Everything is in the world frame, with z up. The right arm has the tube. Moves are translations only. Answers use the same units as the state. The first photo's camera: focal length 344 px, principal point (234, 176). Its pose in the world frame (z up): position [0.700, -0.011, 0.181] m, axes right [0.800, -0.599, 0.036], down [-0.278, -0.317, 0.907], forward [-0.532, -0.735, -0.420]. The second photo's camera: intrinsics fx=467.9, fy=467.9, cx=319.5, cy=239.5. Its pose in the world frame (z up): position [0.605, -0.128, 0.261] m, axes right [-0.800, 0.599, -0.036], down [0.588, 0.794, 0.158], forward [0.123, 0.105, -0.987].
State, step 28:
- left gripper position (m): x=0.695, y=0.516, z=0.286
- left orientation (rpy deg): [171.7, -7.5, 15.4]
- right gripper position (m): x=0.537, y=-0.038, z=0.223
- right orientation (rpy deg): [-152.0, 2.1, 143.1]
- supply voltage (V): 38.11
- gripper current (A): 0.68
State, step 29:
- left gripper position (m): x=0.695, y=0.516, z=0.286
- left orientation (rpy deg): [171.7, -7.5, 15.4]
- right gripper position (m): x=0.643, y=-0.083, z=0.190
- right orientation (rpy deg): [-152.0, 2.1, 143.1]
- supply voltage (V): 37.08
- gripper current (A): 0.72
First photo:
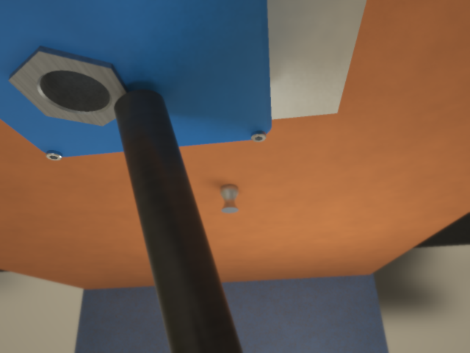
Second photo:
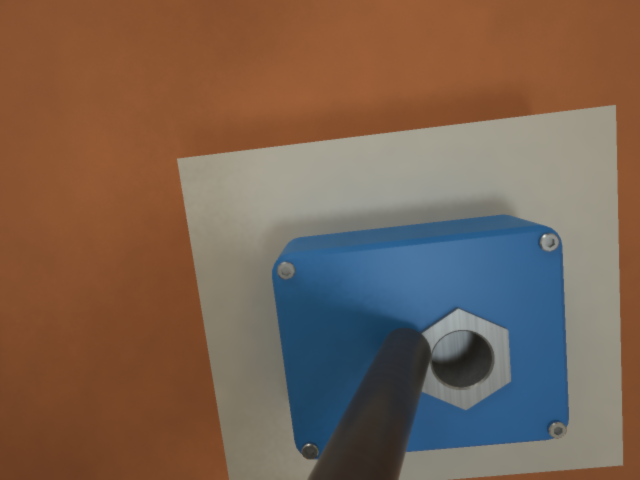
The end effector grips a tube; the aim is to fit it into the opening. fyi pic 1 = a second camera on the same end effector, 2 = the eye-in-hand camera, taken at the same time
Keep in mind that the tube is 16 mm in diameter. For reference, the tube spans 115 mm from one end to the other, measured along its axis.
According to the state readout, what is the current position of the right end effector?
x=0.643, y=-0.083, z=0.190
